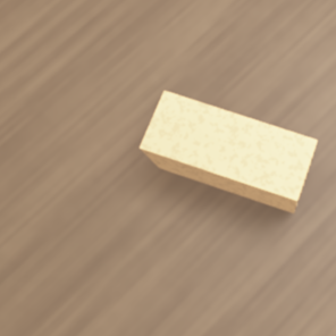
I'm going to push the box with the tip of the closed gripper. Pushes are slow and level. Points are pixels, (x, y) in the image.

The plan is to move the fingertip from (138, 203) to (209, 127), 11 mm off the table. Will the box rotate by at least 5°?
Yes
